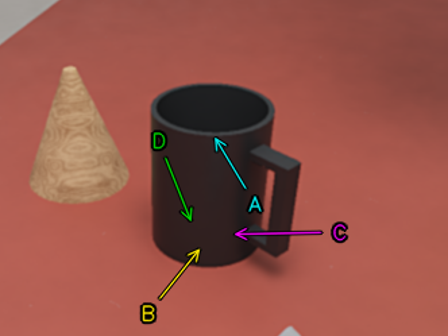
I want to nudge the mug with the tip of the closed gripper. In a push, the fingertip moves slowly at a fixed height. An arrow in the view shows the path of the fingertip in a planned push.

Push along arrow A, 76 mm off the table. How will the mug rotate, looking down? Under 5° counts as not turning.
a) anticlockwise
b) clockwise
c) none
c
